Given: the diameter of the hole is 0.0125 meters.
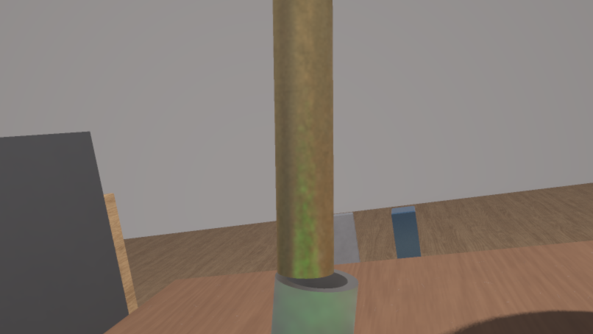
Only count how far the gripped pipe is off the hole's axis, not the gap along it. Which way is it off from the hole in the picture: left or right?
Left
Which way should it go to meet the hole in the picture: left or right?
Right
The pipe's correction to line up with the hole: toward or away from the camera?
Away
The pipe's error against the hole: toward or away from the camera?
Toward
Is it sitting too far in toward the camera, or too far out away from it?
Too far in toward the camera
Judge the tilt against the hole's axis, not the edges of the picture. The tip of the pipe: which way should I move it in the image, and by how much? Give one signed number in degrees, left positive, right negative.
5°
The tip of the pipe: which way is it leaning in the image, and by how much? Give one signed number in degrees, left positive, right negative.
-5°
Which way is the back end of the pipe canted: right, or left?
It's canted left.
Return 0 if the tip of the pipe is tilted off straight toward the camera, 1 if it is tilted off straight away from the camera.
0
